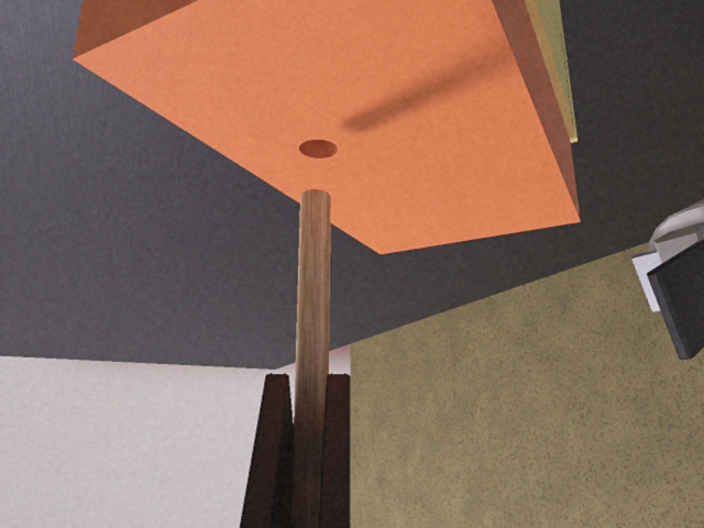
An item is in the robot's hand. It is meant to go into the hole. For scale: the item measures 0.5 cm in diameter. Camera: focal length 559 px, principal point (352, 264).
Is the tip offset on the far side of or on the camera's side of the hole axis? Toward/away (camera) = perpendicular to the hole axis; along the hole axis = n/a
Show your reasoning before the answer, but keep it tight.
Tip at (315, 194), hole at (318, 149)
Gap along the axis ≈ 9.3 mm
Pushed straight in, it lands at (316, 144)
Its miss has a component of 5.0 px towards the camera
Scale that way ≈ 2.87 px/mm
Offset = 5.0 / 2.87 = 1.7 mm
=> camera's side
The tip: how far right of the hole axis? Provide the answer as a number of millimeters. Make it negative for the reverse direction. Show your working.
Tip at (315, 194), hole at (318, 149)
Gap along the axis ≈ 9.3 mm
Pushed straight in, it lands at (316, 144)
Its miss has a component of 1.7 px left
Scale that way ≈ 5.84 px/mm
Offset = 1.7 / 5.84 = 0.3 mm
=> -0.3
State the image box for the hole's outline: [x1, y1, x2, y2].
[298, 139, 337, 158]
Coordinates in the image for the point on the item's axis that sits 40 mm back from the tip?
(310, 449)
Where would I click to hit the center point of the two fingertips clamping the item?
(311, 425)
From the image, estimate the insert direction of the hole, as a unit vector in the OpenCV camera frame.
[0.00, -0.96, 0.29]
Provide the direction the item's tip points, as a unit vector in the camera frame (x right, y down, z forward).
[0.00, -0.96, 0.29]
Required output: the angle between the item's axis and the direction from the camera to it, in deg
66 deg
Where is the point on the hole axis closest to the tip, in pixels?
(317, 198)
